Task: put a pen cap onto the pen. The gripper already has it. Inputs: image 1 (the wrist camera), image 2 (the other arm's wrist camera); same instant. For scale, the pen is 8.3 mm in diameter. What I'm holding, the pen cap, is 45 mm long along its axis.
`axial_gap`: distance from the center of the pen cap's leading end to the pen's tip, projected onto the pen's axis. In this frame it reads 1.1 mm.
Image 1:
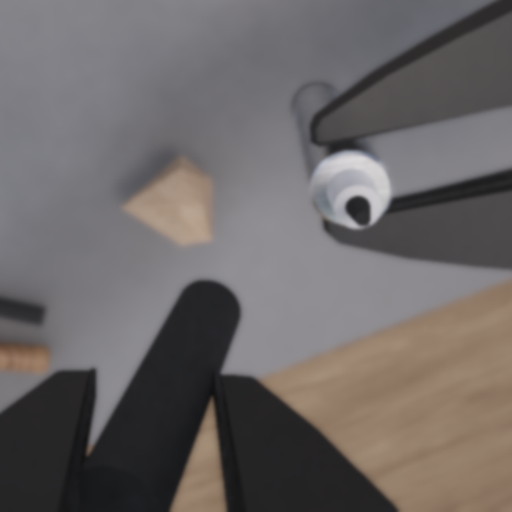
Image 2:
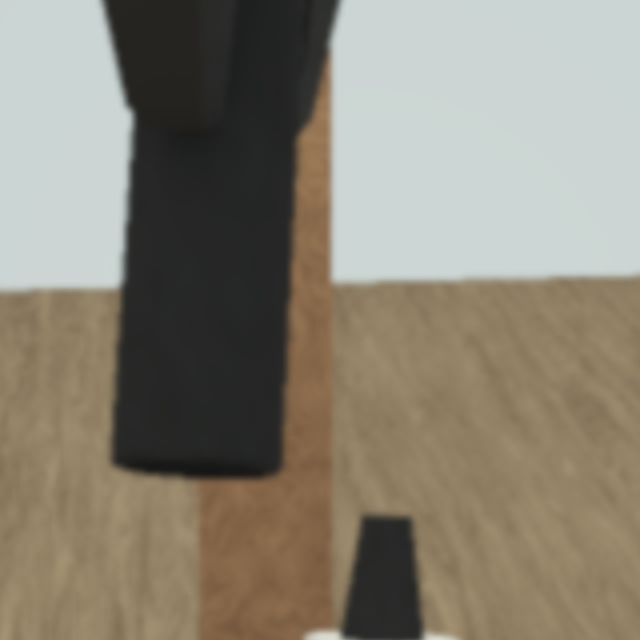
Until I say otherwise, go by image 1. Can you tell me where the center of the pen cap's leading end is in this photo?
(209, 308)

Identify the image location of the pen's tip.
(362, 219)

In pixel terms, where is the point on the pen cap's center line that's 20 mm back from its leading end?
(178, 375)

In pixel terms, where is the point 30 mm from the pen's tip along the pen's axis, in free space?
(399, 309)

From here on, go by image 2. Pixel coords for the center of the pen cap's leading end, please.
(196, 470)

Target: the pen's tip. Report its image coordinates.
(386, 516)

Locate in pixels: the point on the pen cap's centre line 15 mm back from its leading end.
(209, 239)

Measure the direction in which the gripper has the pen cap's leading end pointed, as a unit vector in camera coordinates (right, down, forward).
[-0.04, 0.98, -0.18]

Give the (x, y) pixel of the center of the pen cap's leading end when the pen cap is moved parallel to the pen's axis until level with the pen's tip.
(195, 488)

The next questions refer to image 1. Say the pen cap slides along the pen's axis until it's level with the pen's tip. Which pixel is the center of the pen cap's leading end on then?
(210, 305)

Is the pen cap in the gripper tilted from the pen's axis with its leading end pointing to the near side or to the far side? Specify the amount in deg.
Near side, 1 degree

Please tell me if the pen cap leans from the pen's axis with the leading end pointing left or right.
Right

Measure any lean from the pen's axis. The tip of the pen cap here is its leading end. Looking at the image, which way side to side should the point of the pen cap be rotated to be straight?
Left

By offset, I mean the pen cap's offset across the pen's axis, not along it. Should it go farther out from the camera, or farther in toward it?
Farther in toward the camera, 13.9 mm.

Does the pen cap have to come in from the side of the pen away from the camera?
Yes

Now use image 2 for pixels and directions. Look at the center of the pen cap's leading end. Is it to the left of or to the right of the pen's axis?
Left

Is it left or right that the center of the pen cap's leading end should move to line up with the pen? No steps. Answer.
Right
